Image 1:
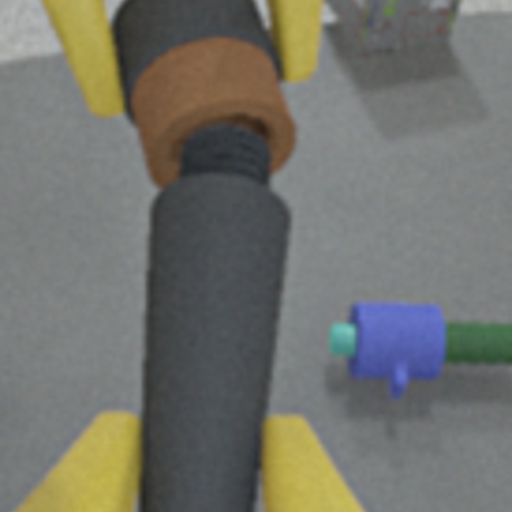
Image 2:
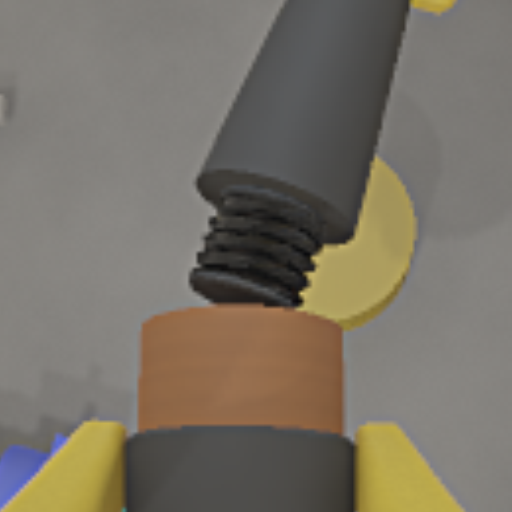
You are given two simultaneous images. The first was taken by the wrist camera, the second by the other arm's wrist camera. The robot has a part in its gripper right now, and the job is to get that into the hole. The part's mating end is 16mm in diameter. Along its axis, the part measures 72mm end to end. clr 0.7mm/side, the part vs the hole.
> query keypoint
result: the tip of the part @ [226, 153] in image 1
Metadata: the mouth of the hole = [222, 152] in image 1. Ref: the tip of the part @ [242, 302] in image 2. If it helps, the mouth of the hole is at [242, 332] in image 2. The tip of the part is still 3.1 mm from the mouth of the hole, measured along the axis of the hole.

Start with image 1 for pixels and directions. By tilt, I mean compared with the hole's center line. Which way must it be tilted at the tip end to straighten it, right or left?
left
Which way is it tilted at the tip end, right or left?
right
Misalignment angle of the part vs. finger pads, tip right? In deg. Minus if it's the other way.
2
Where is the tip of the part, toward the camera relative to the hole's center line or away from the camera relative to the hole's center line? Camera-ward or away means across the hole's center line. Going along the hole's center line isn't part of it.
toward
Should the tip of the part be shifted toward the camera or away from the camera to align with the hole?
away
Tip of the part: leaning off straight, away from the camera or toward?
Away
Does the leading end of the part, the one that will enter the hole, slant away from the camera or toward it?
away
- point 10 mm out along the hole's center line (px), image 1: [236, 197]
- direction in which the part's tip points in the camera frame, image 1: [0.04, -0.86, 0.51]
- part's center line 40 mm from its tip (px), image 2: [332, 50]
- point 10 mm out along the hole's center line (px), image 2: [243, 262]
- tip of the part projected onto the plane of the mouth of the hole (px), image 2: [241, 325]
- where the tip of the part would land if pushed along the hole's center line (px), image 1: [222, 139]
